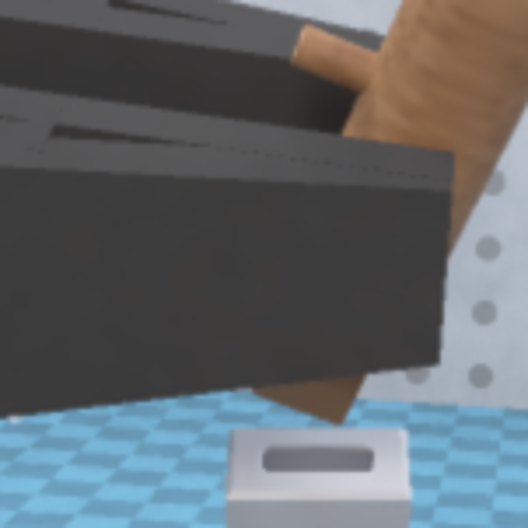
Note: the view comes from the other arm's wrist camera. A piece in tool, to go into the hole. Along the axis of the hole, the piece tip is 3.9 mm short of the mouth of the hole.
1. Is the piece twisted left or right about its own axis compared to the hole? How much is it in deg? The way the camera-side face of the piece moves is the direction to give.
5 deg left
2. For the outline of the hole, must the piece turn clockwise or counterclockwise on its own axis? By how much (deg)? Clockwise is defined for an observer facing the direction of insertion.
5 deg counterclockwise
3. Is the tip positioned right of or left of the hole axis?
left
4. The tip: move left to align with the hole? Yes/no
no
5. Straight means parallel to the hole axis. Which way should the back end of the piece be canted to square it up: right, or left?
It should be canted left.
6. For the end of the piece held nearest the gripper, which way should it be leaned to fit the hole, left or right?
left
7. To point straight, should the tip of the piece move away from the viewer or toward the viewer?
away
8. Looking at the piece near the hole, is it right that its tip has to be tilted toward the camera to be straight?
No
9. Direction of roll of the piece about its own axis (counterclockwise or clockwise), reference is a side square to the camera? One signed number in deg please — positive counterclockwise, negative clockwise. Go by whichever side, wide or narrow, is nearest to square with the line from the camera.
10
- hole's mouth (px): (317, 459)
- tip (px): (296, 403)
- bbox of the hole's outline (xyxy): [261, 447, 373, 471]
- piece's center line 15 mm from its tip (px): (391, 206)
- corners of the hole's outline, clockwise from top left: (262, 447), (372, 447), (373, 471), (261, 471)
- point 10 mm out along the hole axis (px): (318, 331)
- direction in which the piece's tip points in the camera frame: [-0.36, 0.71, 0.61]
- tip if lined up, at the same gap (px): (317, 411)
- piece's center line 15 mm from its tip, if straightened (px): (295, 195)
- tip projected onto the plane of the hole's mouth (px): (297, 451)
